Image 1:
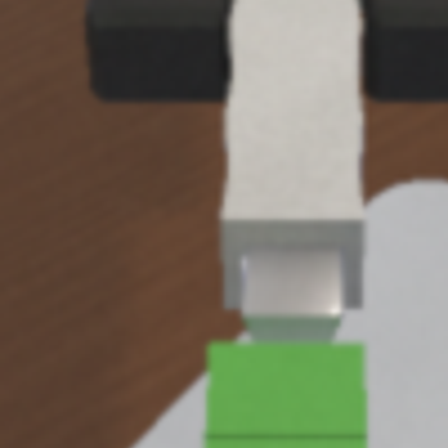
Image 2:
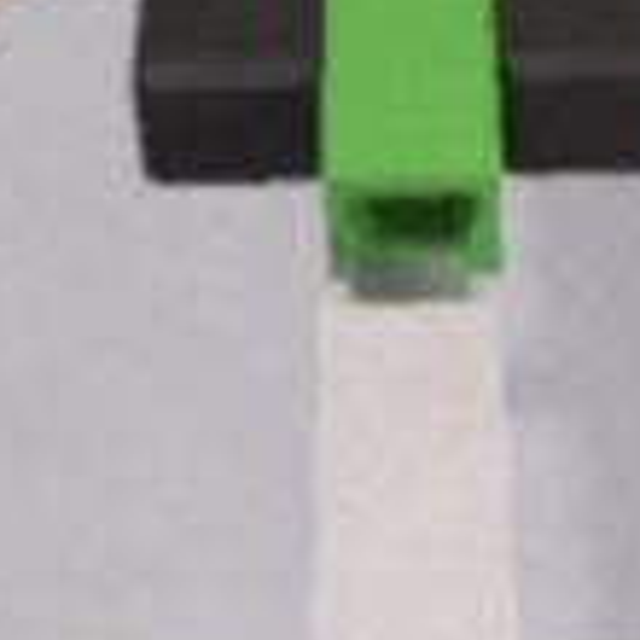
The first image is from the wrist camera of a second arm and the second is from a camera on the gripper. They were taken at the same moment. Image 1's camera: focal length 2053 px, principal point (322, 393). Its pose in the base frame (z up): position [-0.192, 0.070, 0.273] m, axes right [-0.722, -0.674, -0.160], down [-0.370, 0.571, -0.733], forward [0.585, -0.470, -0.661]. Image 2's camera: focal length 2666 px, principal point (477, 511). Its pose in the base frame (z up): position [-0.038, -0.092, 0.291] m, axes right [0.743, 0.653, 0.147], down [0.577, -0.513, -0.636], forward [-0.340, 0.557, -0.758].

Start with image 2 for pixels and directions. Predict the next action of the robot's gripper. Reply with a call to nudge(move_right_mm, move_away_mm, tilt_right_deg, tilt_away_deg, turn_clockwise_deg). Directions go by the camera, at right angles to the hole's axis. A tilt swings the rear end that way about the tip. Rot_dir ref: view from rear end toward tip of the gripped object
nudge(0.3, -0.1, 0, 0, 0)
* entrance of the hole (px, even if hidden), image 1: (288, 382)
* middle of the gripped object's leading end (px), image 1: (292, 336)
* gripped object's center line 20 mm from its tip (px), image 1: (294, 154)
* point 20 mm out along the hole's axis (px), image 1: (291, 192)
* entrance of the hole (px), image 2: (413, 229)
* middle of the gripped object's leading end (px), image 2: (410, 280)
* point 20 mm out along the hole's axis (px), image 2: (417, 459)
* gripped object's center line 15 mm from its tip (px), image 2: (413, 457)
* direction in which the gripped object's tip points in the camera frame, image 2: [-0.03, -0.71, 0.70]
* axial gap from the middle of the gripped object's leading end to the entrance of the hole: 4.7 mm
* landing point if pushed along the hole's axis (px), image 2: (409, 230)
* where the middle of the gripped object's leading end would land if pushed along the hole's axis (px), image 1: (291, 383)
